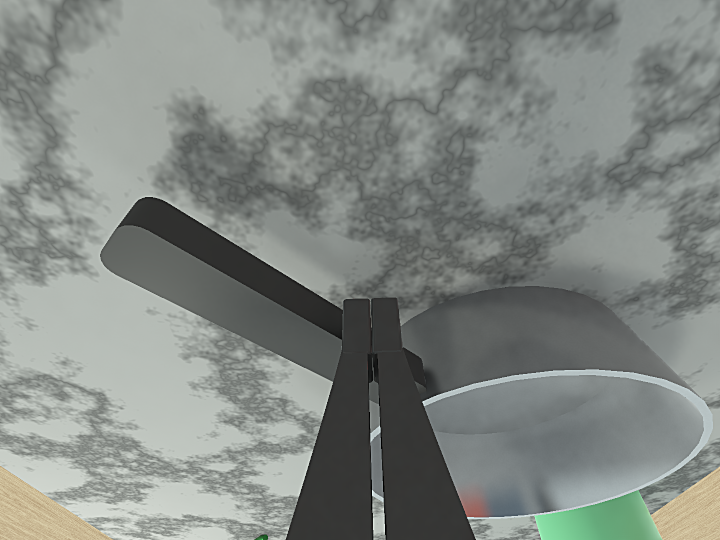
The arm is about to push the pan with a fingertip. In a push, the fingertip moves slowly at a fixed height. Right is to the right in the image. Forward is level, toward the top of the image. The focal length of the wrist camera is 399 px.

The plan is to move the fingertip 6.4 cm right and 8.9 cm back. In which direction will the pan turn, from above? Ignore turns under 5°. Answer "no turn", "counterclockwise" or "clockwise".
no turn

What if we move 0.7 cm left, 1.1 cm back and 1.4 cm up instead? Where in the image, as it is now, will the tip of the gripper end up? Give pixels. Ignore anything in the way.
(349, 367)
